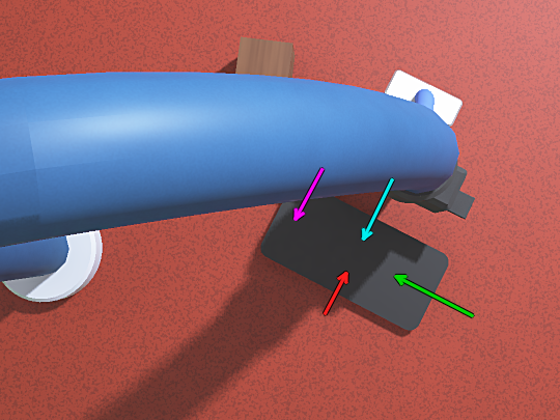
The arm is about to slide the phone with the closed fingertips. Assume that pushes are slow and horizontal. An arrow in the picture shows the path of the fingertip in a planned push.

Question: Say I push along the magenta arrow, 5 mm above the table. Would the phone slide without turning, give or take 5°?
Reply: No.
